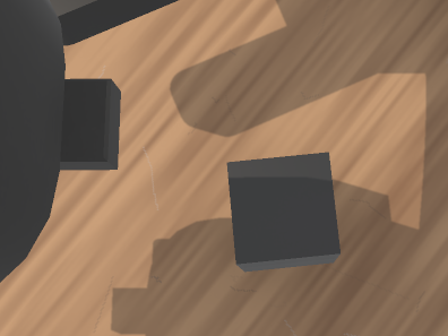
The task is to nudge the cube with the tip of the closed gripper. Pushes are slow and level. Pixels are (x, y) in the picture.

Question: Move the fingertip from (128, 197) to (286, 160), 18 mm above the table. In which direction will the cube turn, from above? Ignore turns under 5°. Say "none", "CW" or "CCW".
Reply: CW
